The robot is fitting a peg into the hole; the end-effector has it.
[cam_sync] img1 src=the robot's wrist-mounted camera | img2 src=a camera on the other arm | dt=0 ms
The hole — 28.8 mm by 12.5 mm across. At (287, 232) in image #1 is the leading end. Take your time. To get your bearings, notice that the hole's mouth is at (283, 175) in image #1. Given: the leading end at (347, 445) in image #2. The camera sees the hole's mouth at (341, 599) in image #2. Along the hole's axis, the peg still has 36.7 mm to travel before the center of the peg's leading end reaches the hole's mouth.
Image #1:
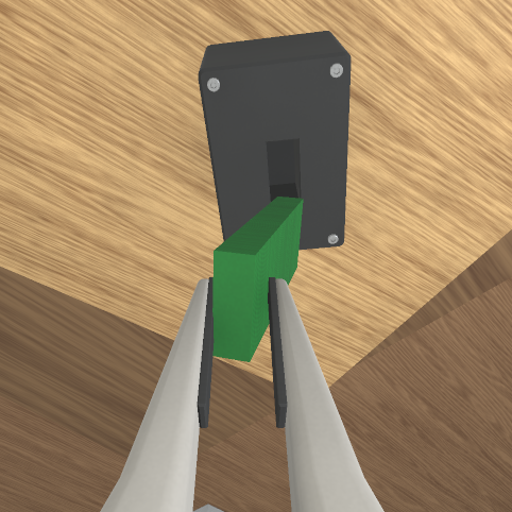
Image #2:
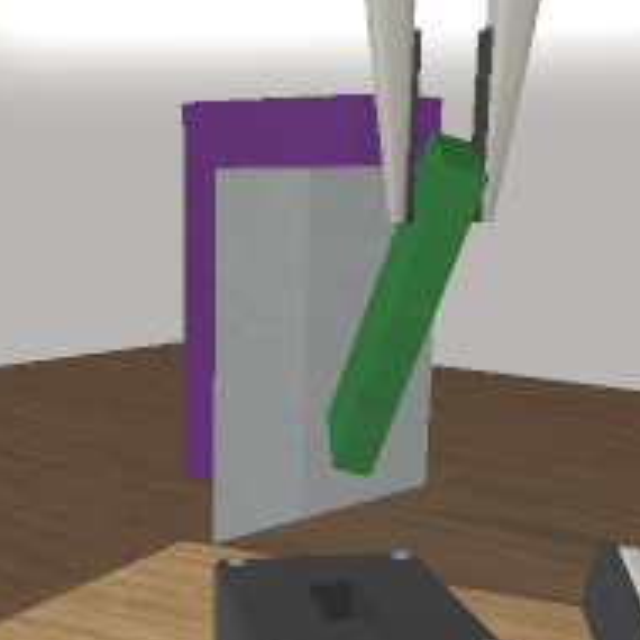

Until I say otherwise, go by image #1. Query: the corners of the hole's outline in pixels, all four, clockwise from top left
(266, 143), (297, 139), (299, 205), (271, 207)

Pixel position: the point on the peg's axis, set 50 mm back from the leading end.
(255, 277)

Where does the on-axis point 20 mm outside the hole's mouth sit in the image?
(287, 197)

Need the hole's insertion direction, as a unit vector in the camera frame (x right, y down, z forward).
[0.00, -0.63, 0.78]

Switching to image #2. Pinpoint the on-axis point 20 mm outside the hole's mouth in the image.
(344, 519)

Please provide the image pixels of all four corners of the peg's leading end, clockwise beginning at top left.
(326, 416), (361, 425), (369, 477), (332, 467)

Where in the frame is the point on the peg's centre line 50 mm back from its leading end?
(422, 249)

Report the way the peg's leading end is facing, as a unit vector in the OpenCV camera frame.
[-0.25, 0.79, 0.56]

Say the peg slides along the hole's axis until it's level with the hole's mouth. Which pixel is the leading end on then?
(342, 592)

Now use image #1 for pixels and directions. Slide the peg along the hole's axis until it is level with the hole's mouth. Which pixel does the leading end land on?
(281, 187)

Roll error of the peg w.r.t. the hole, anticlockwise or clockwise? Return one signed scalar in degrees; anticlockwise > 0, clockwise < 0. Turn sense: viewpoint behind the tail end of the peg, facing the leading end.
-6

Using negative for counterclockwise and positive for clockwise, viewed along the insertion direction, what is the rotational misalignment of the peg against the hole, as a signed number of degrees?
+6°

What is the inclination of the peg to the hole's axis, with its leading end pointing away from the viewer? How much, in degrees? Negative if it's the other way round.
20

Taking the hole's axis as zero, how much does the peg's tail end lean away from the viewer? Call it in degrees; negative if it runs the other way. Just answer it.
-20

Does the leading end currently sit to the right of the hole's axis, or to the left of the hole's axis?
left

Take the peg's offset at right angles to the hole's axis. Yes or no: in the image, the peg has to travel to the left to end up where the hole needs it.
No

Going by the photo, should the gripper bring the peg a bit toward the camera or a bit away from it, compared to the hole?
A bit toward the camera, 4.9 mm.

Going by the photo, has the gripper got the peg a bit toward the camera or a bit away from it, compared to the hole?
A bit away from the camera, 4.9 mm.

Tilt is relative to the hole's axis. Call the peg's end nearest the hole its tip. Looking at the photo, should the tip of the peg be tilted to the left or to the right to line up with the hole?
To the left.

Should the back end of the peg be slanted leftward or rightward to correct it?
It should be slanted rightward.
